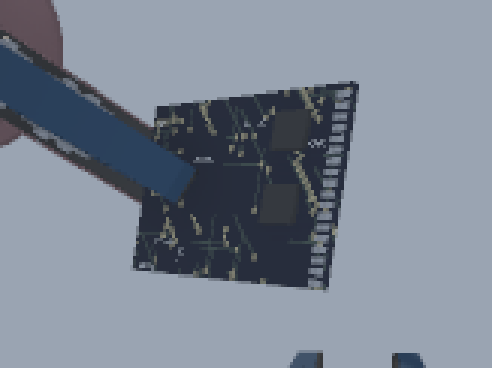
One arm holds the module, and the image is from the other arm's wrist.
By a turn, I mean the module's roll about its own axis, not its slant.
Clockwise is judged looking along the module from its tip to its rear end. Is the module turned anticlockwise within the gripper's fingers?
Yes
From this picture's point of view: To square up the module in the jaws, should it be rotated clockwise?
Yes
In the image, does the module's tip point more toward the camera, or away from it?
Toward
